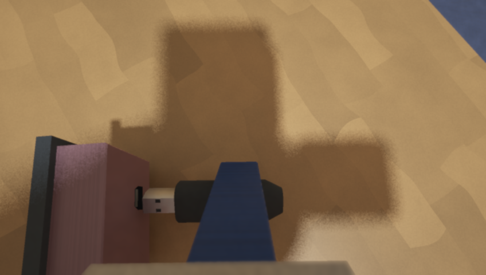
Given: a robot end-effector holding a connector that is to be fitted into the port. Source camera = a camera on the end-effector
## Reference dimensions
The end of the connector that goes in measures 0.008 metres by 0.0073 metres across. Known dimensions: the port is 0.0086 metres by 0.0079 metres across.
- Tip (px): (146, 201)
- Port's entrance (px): (138, 197)
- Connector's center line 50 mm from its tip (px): (280, 200)
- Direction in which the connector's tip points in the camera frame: [-1.00, 0.01, 0.00]
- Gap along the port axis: 2 mm
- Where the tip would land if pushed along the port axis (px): (139, 202)
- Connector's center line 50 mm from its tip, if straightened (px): (279, 190)
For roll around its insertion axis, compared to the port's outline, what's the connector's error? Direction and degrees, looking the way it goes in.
Counterclockwise 23°
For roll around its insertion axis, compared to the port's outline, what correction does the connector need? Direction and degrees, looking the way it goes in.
Clockwise 23°
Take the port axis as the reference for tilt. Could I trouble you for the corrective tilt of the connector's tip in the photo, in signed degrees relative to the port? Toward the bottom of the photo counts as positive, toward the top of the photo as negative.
+4°
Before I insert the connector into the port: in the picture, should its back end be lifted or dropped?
Lifted
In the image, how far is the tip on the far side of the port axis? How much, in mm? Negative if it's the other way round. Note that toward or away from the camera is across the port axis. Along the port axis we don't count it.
1
